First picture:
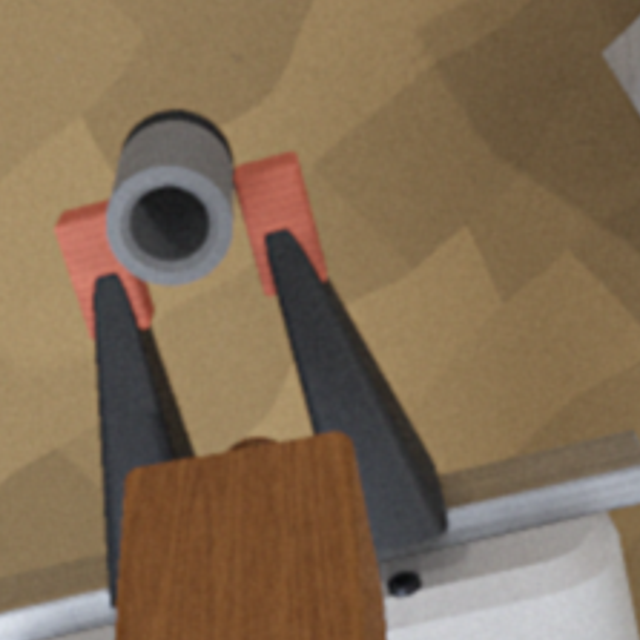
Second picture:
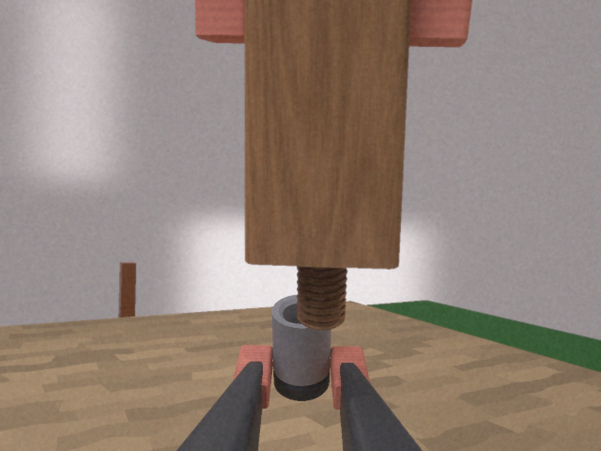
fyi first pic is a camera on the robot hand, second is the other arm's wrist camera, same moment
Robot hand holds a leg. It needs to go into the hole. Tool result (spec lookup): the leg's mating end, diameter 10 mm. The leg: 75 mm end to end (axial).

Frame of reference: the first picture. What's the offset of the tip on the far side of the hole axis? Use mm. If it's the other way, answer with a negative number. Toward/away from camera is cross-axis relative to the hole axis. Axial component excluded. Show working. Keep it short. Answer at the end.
The first picture: tip at [257, 469], hole at [169, 227]
The second picture: tip at [321, 317], hole at [301, 310]
Let g be the gap along the axis, d the offset away from the first picture's camera, and s the offset to the right in the first picture
s ≈ 12.3 mm
In the first picture it looks 28.4 mm out along the axis: 0.37 g + 0.93 d - 0.08 s = 28.4
In the second picture it looks -1.4 mm out along the axis: 0.83 g - 0.53 d - 0.17 s = -1.4
Solving: g = 16.8 mm, d = 24.9 mm
Answer: +24.9

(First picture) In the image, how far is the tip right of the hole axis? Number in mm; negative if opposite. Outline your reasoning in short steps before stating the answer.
Tip at [257, 469], hole at [169, 227]
Gap along the axis ≈ 16.8 mm
Pushed straight in, it lands at [256, 404]
Its miss has a component of 94.1 px right
Scale that way ≈ 7.65 px/mm
Offset = 94.1 / 7.65 = 12.3 mm
Answer: +12.3

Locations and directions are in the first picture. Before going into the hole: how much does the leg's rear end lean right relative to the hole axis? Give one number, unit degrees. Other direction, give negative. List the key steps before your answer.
Tip at [257, 469]
30 mm back along its center line: [258, 609]
If it were straight, that would be at [260, 615]
The difference has a component of 2.4 px left
At about 9.44 px/mm, that's 2.4 / 9.44 = 0.3 mm
Its rear end leans asin(0.3 / 30) = 1° that way, so its tip points right
Answer: -1

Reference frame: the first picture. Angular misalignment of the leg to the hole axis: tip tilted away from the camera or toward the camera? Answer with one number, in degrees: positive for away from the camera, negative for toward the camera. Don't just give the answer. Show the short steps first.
If it were straight, the leg would be seen about 31° from end-on
It's seen about 30° from end-on
Its rear end leans 31 - 30 = 1° toward the camera, so its tip points away from the camera
Answer: +1
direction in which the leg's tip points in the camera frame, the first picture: [0.00, -0.44, 0.90]
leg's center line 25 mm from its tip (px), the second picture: [323, 199]
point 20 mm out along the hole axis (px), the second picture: [302, 243]
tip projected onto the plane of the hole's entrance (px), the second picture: [319, 382]

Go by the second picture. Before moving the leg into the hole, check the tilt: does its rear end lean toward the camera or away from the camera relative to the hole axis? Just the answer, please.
away

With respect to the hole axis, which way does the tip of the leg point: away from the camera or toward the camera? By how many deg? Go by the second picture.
toward, 2°

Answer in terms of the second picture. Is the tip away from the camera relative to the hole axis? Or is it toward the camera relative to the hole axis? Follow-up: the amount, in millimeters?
toward, 27.6 mm

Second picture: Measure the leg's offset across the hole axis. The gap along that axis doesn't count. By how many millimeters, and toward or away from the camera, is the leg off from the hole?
27.6 mm toward the camera.
